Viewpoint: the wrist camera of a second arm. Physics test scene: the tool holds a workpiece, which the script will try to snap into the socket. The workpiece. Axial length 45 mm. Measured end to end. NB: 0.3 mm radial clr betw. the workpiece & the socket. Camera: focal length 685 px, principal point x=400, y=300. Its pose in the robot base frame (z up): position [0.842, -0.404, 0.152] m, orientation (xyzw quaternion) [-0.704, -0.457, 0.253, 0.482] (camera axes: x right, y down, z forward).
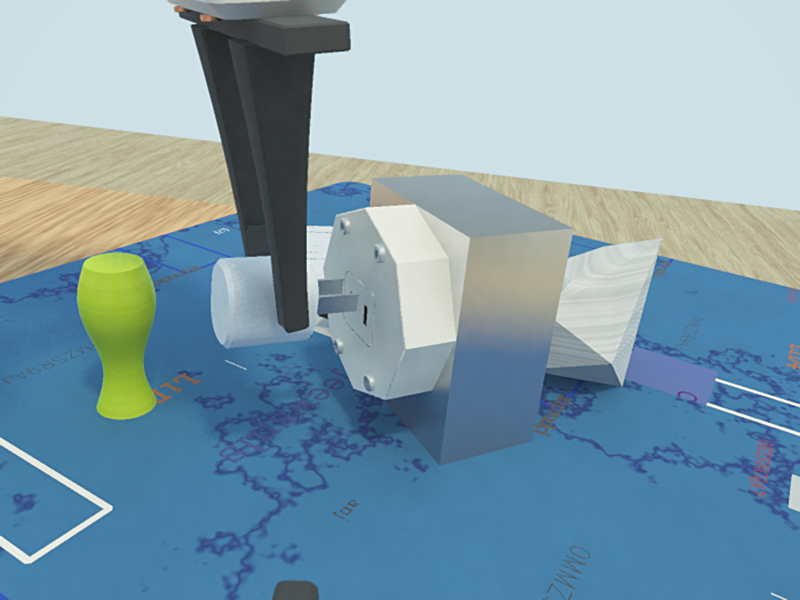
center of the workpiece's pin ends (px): x=349, y=293
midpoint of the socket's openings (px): x=358, y=308
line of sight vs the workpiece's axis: 66 deg
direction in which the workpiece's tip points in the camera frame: [0.87, -0.08, 0.48]
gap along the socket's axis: 8.3 mm
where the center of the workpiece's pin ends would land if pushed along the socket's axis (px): x=371, y=291
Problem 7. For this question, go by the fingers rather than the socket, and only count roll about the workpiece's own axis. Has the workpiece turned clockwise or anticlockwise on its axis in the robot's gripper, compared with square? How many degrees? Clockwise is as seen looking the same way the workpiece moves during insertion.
clockwise, 2 deg
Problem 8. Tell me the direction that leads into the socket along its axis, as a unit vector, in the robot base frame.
[0.00, 1.00, 0.00]
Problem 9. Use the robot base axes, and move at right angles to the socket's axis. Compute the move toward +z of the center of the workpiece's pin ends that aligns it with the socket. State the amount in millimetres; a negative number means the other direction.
-11.2
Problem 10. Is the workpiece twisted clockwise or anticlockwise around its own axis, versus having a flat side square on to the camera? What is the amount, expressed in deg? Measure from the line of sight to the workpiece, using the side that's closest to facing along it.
clockwise, 27 deg
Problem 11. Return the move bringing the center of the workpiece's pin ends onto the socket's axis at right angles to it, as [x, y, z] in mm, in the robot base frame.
[-10.0, 0.0, -11.2]
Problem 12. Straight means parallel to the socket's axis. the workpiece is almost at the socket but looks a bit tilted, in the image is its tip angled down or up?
its tip is angled down.
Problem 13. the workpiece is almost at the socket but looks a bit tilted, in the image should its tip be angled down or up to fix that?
its tip should be angled up.
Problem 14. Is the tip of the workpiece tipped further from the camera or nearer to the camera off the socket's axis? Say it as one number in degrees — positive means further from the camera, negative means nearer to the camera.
2
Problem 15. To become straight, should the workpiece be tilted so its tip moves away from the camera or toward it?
It should be tilted so its tip moves toward the camera.
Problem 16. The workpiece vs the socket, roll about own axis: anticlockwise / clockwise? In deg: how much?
clockwise, 2 deg
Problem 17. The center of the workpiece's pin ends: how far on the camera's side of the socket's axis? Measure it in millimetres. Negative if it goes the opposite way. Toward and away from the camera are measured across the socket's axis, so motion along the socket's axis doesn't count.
13.9
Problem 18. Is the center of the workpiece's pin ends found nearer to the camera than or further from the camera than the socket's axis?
nearer
